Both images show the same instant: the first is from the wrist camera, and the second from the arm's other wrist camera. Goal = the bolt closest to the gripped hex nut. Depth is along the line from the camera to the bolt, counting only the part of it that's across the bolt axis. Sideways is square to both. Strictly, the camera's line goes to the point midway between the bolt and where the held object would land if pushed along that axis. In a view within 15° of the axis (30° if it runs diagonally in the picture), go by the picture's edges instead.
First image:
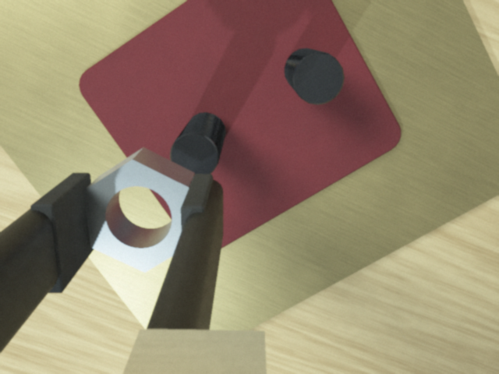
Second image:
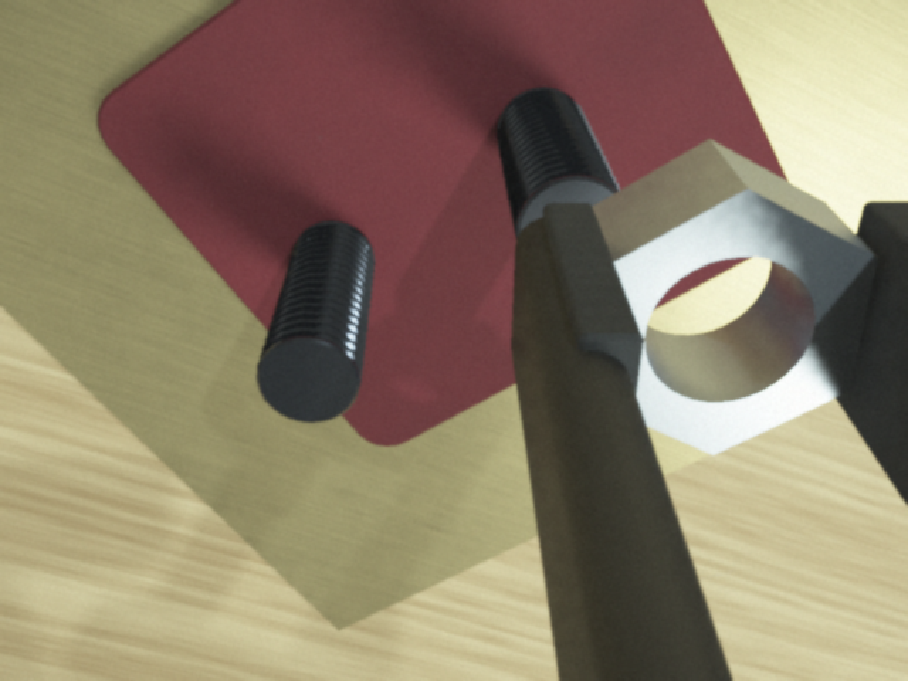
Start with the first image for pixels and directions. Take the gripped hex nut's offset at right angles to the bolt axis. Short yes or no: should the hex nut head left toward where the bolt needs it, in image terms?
No
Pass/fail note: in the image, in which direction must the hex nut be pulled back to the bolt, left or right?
Right
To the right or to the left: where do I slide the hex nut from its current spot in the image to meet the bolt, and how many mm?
To the right, 6.5 mm
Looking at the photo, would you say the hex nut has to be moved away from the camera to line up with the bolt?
No
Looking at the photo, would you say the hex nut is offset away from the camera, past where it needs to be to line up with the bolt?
Yes
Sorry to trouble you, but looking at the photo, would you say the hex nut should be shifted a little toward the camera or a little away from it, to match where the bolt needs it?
toward
